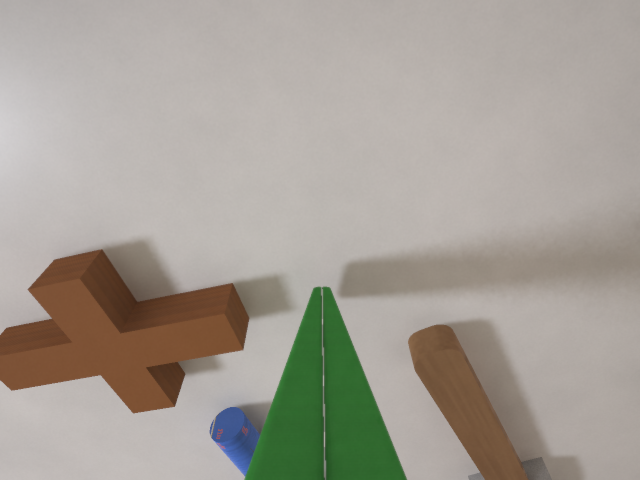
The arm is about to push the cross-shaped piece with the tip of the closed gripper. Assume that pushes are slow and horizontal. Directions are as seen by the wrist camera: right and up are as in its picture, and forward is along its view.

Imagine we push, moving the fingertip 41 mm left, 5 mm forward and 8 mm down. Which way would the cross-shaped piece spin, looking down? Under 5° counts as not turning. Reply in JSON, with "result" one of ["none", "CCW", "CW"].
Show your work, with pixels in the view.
The push goes from (322, 298) to (202, 319).
In the view, it goes mostly left.
The center of mass is at (118, 338).
The push's line passes through the center of mass.
Pushing left, through the center of mass, slides it with almost no turn.
Answer: {"result": "none"}
